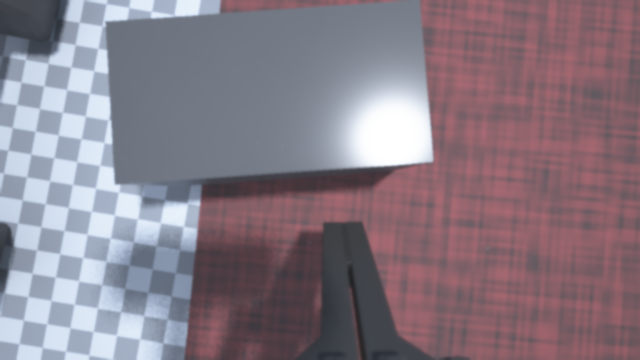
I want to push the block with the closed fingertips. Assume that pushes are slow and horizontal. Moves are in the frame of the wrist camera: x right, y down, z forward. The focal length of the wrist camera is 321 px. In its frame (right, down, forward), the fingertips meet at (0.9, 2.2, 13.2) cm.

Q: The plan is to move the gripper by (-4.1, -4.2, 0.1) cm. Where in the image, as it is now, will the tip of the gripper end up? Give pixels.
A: (243, 130)

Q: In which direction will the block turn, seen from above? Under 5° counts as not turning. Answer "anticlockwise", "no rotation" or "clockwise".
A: clockwise

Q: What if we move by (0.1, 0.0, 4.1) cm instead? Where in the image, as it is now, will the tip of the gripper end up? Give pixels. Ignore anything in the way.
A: (338, 220)

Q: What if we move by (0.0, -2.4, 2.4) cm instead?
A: (339, 175)
